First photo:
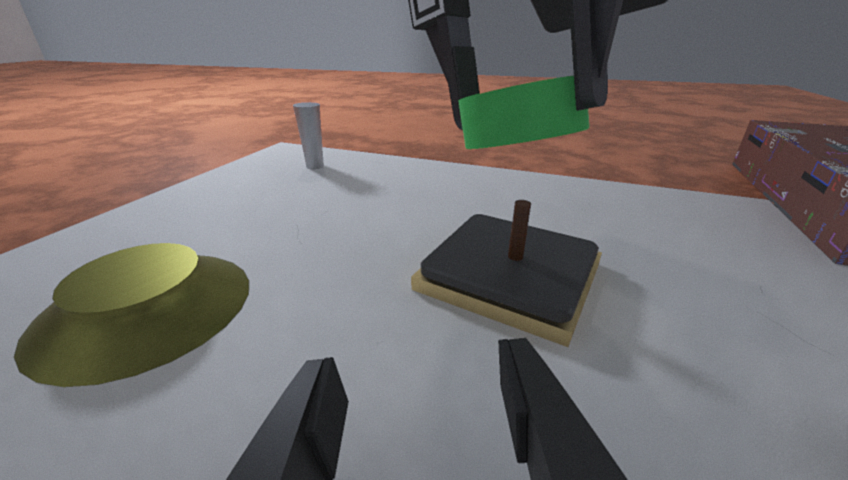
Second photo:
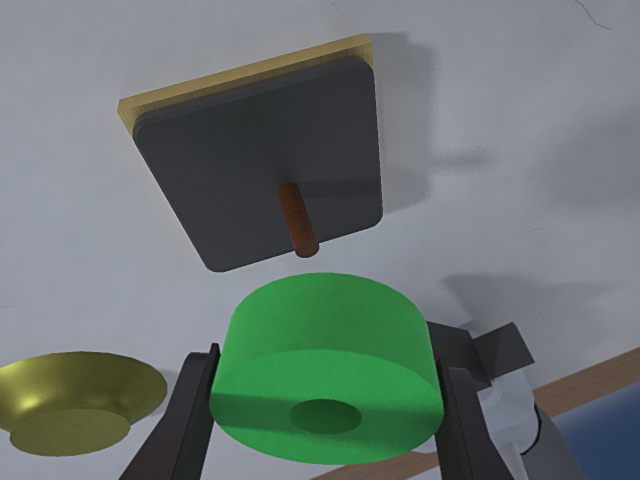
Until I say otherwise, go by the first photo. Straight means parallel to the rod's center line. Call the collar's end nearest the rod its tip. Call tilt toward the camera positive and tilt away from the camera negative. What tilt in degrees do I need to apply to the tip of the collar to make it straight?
-11°

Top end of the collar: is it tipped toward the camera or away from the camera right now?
away

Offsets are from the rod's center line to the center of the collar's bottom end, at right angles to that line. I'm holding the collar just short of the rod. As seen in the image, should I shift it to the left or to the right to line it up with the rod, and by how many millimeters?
To the right, 2.4 mm

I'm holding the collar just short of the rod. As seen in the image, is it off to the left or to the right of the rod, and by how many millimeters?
To the left, 2.4 mm

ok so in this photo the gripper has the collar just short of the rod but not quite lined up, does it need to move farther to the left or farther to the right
farther to the right

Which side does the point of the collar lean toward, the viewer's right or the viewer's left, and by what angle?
The viewer's right, 13°

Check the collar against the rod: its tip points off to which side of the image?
Right

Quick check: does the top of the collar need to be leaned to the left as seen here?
No.

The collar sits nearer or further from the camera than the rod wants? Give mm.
Nearer, 1.9 mm.

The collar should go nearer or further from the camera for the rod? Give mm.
Further, 1.9 mm.
